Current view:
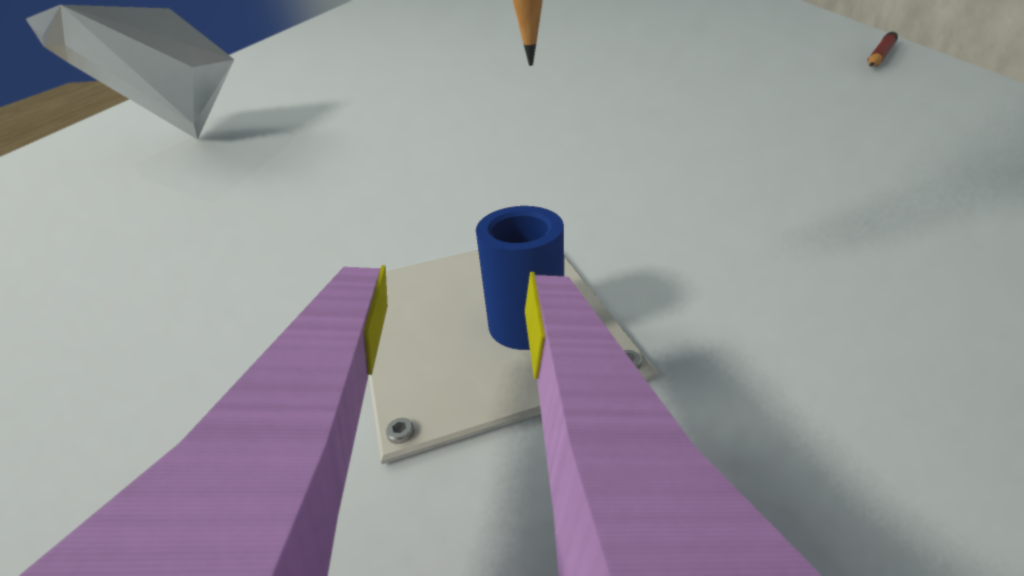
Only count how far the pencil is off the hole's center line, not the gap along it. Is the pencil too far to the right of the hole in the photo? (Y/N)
Y

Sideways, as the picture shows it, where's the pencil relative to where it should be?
Too far right

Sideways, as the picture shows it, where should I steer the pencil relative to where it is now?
Further left

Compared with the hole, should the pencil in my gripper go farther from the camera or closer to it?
It should go farther from the camera.

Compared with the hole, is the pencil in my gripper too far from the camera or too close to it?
It's too close to the camera.

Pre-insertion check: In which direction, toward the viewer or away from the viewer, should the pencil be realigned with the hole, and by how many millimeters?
Away from the viewer, 1.3 mm
